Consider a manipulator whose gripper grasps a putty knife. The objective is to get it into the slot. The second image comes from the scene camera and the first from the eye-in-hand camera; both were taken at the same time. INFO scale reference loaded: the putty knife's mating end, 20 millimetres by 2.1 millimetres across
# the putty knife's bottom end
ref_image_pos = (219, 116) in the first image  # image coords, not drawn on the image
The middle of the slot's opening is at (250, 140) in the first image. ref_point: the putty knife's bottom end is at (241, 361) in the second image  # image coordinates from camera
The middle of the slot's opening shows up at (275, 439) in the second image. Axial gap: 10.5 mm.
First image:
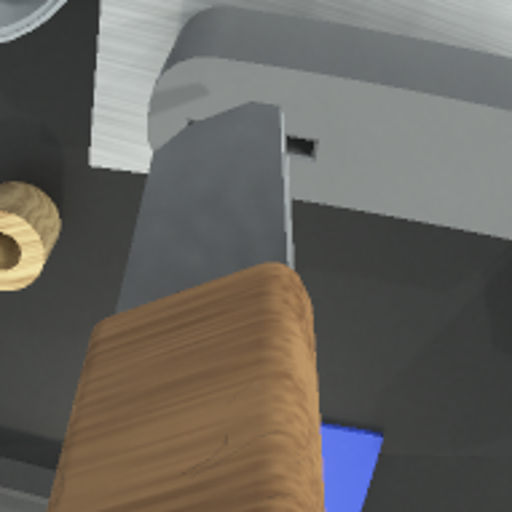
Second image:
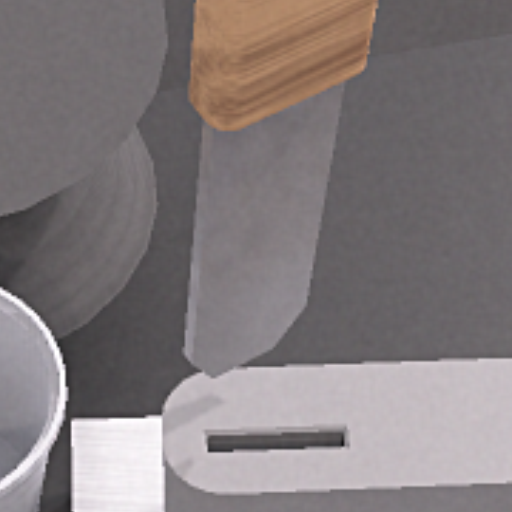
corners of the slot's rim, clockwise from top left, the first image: (188, 122), (314, 142), (311, 158), (186, 138)
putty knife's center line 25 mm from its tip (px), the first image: (213, 183)
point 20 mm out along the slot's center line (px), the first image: (242, 188)
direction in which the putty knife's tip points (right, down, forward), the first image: [0.10, -0.63, 0.77]
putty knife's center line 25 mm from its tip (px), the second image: (255, 256)
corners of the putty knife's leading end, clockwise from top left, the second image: (209, 374), (269, 343), (272, 348), (213, 379)
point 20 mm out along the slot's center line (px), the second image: (280, 362)
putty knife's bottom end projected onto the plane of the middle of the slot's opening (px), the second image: (239, 401)
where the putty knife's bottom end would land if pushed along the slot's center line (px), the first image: (225, 95)

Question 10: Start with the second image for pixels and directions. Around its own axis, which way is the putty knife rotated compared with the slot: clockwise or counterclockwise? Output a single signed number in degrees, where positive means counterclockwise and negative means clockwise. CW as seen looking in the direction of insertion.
30.5

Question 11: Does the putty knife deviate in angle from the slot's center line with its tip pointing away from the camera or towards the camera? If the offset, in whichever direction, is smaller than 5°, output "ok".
ok

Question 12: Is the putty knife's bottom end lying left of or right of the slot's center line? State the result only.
left

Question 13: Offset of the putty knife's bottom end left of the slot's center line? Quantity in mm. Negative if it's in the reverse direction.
6

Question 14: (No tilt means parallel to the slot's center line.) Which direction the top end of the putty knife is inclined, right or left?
It is inclined to the right.

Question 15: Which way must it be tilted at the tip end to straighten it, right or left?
right

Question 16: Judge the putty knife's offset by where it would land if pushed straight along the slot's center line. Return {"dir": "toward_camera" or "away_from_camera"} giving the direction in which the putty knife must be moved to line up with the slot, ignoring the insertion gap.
{"dir": "toward_camera"}

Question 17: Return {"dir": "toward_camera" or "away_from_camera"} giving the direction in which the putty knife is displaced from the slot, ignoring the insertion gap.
{"dir": "away_from_camera"}

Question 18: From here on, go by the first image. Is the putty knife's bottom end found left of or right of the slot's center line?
left

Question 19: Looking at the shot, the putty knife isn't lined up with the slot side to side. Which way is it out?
Left

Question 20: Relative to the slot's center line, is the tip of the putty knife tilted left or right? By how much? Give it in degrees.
3.2° left

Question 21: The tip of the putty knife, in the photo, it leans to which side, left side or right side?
left

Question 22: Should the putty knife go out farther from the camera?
Yes

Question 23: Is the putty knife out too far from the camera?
No
